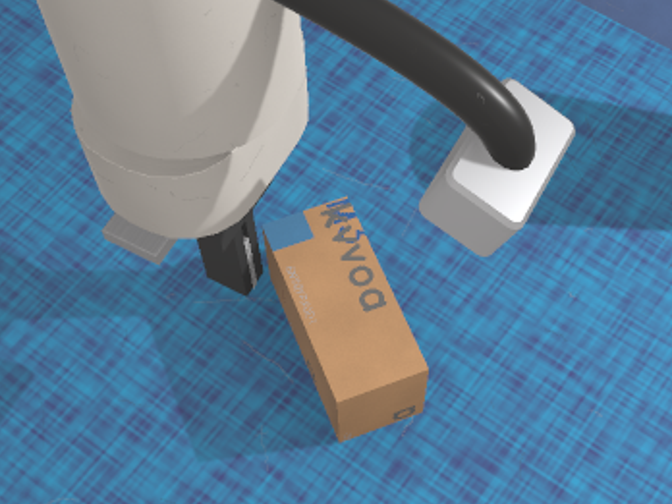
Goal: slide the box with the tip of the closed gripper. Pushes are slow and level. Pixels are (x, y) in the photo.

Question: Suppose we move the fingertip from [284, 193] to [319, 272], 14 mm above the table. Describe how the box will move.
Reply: It slides along with almost no turn.
